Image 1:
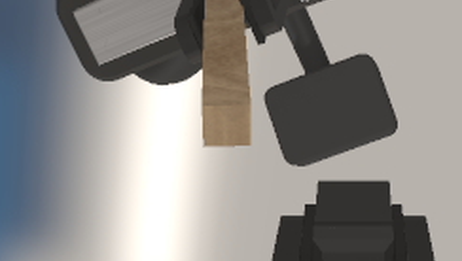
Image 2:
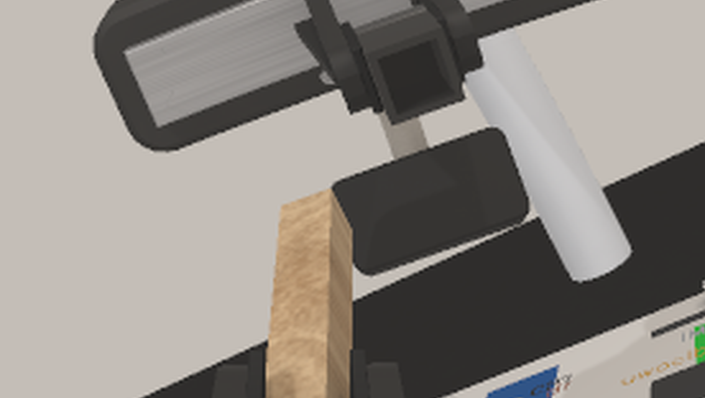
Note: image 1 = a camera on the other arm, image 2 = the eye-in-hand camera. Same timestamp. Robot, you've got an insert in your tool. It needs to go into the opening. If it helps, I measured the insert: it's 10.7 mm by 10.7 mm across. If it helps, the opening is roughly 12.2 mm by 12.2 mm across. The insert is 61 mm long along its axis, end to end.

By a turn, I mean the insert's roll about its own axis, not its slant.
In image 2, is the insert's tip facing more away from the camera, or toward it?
Away

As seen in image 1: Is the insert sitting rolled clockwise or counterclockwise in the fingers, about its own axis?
Clockwise
